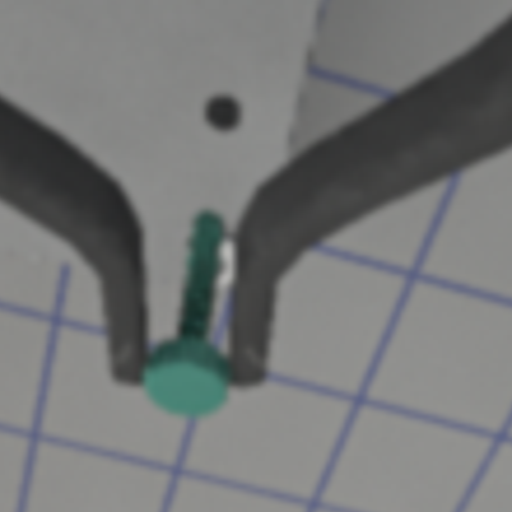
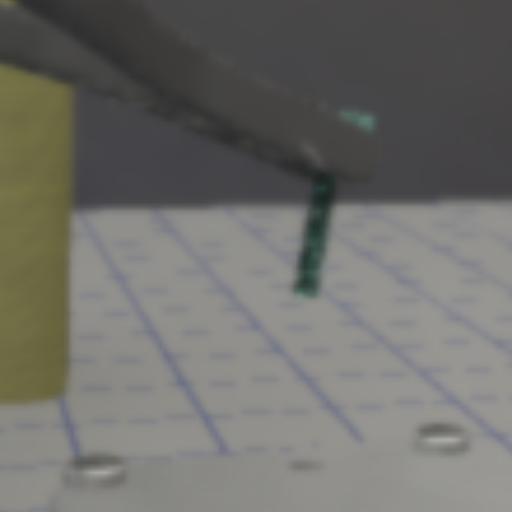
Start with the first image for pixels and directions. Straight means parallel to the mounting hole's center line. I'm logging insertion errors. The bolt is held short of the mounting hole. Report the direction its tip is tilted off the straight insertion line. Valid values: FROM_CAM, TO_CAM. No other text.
TO_CAM
